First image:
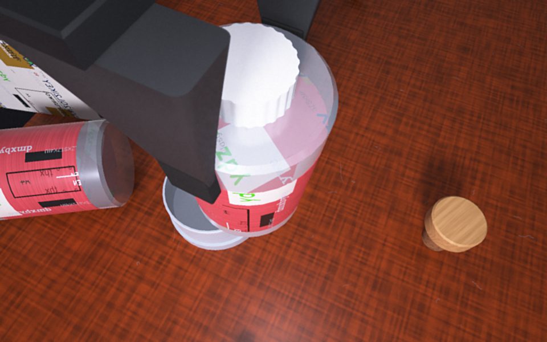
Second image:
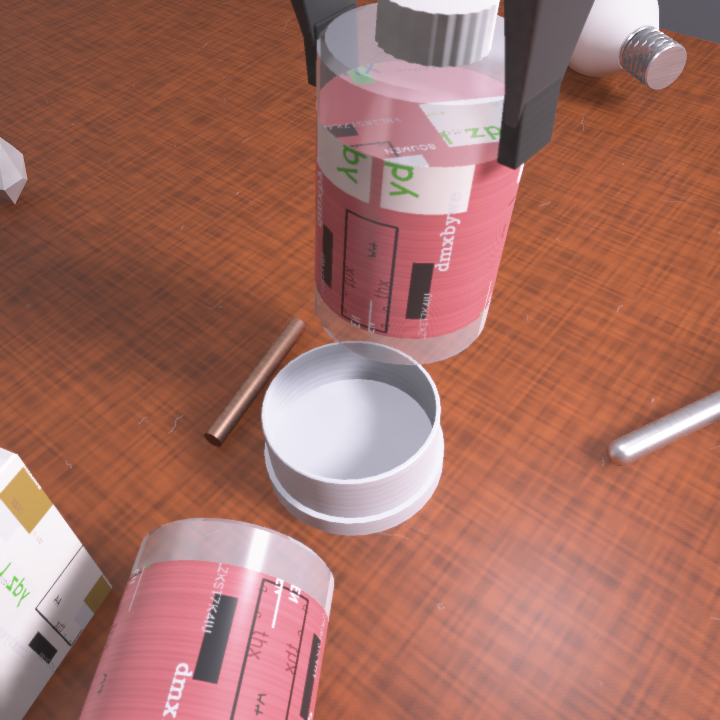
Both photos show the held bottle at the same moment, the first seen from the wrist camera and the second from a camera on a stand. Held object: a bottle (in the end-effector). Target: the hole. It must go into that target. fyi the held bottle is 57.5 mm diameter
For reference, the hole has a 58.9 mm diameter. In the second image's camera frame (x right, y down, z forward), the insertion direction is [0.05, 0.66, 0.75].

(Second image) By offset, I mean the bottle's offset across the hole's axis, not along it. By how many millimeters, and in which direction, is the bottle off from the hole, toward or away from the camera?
21.3 mm away from the camera

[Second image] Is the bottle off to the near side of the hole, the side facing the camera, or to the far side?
far
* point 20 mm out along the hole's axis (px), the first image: (206, 170)
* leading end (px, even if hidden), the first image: (249, 185)
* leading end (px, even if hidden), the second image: (399, 306)
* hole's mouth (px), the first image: (211, 185)
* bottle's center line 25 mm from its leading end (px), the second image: (407, 246)
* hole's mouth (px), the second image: (350, 405)

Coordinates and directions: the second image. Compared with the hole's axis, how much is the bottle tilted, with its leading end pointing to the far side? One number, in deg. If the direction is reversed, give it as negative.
-2

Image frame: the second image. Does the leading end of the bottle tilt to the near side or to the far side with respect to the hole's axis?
near side
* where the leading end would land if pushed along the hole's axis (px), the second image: (400, 356)
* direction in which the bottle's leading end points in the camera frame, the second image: [-0.05, 0.69, 0.72]

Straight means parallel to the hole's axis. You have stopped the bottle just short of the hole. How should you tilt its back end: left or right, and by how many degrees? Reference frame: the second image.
Left, 6°

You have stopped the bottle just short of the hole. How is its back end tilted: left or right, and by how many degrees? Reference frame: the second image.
Right, 6°
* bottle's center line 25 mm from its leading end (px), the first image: (249, 167)
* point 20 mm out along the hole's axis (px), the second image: (346, 368)
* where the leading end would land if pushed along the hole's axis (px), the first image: (251, 203)
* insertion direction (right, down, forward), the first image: [0.00, 0.46, 0.89]
